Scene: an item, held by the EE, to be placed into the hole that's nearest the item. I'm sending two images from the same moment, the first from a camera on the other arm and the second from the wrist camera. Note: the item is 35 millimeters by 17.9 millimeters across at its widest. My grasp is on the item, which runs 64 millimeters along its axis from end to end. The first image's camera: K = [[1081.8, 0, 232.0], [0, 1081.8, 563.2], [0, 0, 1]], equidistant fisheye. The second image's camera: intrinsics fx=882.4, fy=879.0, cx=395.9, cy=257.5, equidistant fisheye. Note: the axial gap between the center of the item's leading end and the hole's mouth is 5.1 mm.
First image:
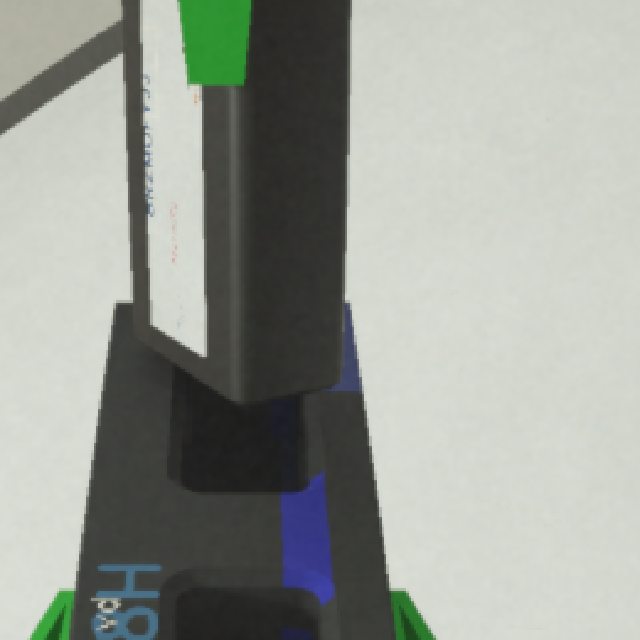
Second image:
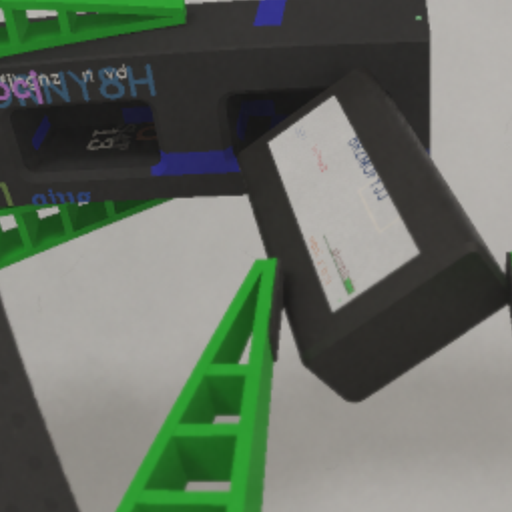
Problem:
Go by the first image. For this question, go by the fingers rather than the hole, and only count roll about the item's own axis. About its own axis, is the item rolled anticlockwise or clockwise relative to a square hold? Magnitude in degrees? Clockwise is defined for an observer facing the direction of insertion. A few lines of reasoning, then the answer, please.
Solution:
Across its tip, its midline runs from (185, 371) to (276, 352)
Square in the fingers, that would run from (180, 362) to (284, 361)
So it's rolled about 30° anticlockwise
So: 30 degrees anticlockwise
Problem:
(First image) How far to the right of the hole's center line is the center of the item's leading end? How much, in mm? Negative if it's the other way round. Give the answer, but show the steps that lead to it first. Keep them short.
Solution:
Tip at (232, 361), hole at (245, 402)
Gap along the axis ≈ 5.1 mm
Pushed straight in, it lands at (232, 388)
Its miss has a component of 13.2 px to the left
Scale that way ≈ 6.65 px/mm
Offset = 13.2 / 6.65 = 2.0 mm
So: -2.0
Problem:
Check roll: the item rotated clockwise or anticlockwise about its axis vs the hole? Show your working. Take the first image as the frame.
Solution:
Across its tip, its midline runs from (185, 371) to (276, 352)
Matched to the hole, that would run from (180, 362) to (284, 361)
So it's rolled about 30° anticlockwise
So: Anticlockwise
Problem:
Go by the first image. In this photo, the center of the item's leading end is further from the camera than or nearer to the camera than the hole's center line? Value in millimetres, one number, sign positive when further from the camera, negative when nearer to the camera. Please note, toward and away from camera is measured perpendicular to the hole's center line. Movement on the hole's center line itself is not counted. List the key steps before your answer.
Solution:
The first image: tip at (232, 361), hole at (245, 402)
The second image: tip at (318, 134), hole at (306, 130)
Let g be the gap along the axis, d the offset away from the first image's camera, and s the offset to the right in the first image
s ≈ -2.0 mm
In the first image it looks 6.0 mm out along the axis: 0.78 g + 0.63 d = 6.0
In the second image it looks 2.8 mm across the axis (right is positive): 0.99 d + 0.17 s = 2.8
Solving: g = 5.1 mm, d = 3.2 mm
So: 3.2
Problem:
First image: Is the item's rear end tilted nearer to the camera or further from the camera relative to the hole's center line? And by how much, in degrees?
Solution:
16 degrees further
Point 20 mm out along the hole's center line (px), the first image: (246, 290)
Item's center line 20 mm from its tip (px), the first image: (231, 231)
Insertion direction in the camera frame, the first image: [0.00, 0.67, 0.74]
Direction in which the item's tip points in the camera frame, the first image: [0.01, 0.86, 0.52]
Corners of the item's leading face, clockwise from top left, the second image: (238, 155), (361, 66), (397, 114), (279, 198)
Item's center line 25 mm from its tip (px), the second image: (348, 197)
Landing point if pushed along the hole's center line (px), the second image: (319, 122)
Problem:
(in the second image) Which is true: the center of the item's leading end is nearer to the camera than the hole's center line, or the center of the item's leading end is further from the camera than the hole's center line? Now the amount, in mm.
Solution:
2.5 mm nearer
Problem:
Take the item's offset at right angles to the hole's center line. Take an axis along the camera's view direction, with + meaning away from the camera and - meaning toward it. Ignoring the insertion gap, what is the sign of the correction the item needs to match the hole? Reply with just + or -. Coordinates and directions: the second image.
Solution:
+
